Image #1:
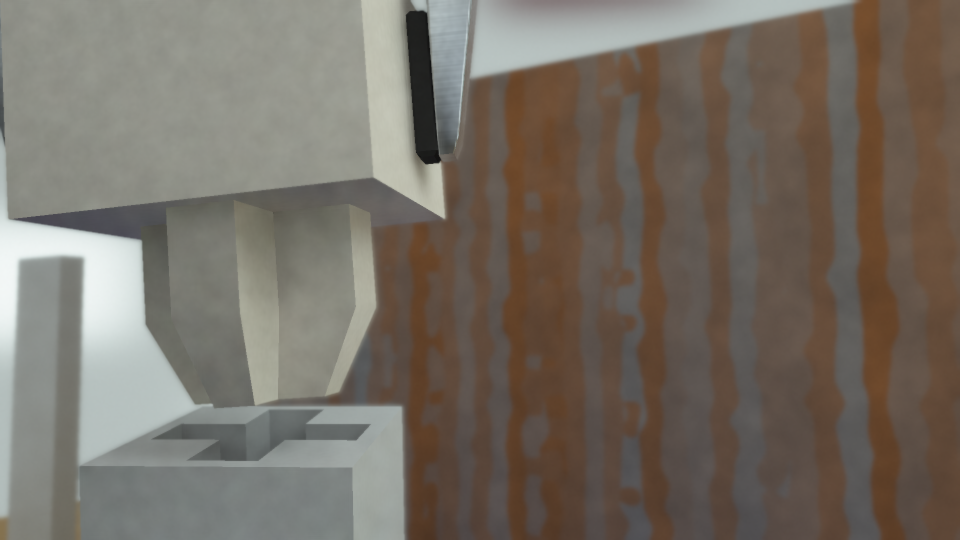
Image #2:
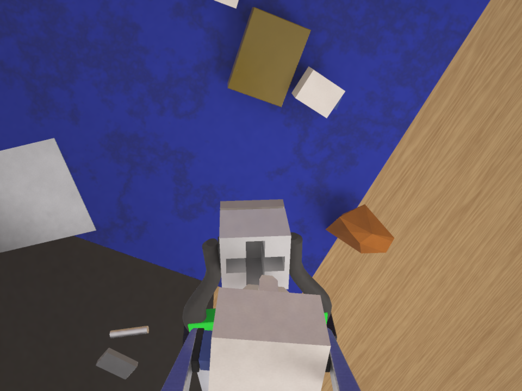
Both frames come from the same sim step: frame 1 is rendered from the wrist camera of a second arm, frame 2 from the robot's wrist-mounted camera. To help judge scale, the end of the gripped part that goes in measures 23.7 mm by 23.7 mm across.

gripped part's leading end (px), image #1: [267, 398]
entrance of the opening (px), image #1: [264, 431]
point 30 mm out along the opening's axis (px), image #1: [258, 182]
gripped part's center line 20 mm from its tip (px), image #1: [257, 216]
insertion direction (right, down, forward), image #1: [0.01, 1.00, 0.03]
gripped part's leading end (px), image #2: [265, 289]
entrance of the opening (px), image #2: [255, 264]
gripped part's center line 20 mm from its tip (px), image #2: [265, 323]
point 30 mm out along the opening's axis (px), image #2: [260, 320]
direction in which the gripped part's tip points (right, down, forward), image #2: [0.00, -0.42, 0.91]
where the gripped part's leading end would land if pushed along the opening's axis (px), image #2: [264, 280]
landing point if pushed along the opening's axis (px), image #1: [269, 451]
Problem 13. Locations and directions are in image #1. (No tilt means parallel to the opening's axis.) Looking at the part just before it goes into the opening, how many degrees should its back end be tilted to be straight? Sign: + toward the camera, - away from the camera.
+6.7°
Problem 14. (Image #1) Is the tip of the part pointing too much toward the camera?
Yes
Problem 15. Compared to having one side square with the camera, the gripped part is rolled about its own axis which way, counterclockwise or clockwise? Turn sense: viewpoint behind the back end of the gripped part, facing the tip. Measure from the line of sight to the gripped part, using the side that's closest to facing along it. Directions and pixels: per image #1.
clockwise
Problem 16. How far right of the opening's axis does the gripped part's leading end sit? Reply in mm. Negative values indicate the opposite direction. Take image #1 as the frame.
+0.5
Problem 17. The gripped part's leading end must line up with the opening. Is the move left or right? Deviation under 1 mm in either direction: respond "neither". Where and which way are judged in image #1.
neither
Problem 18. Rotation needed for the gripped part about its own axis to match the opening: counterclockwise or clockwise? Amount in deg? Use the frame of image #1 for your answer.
counterclockwise, 5.3°
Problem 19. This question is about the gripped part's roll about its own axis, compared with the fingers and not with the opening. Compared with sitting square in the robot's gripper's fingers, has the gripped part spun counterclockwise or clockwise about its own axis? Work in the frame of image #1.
clockwise
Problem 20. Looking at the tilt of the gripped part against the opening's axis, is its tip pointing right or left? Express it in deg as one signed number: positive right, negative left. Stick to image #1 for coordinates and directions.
+1.9
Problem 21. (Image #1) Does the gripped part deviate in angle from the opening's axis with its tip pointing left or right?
right
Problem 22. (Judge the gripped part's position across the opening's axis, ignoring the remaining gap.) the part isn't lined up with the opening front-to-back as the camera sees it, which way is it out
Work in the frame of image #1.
forward, toward the camera
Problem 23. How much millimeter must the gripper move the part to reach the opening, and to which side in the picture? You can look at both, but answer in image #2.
3.0 mm to the left
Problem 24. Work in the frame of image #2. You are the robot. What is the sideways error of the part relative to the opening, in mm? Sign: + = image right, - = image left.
+3.0 mm
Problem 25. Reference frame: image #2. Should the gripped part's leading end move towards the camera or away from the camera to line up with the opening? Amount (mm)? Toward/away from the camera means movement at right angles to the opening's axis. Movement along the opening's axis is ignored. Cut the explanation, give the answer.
towards, 8.9 mm
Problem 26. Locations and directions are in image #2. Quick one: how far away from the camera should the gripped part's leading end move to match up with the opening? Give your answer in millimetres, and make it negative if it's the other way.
-8.9
